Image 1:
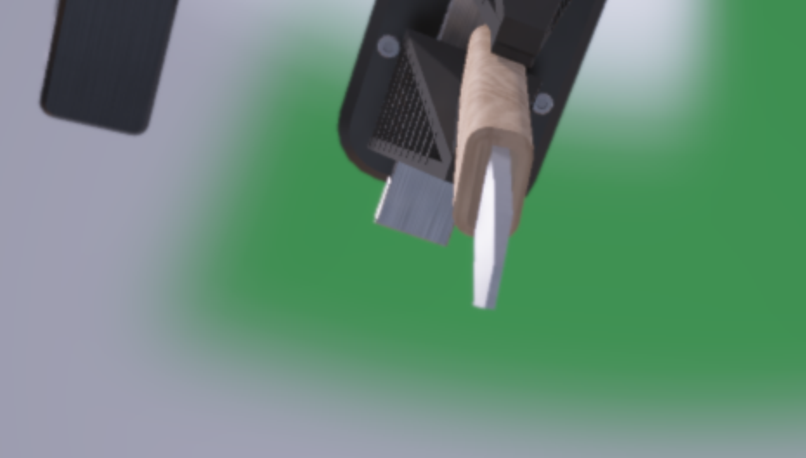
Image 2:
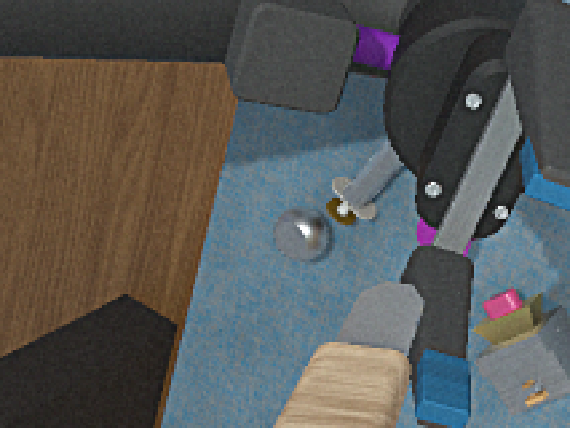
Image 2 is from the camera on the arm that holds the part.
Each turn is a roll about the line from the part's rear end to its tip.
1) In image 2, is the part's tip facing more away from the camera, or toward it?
away
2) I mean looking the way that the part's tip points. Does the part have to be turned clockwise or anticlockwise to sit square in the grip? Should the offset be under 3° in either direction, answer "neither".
anticlockwise
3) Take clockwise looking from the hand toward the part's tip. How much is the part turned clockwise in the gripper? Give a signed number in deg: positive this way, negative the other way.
9
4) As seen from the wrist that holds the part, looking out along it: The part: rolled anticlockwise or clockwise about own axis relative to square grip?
clockwise
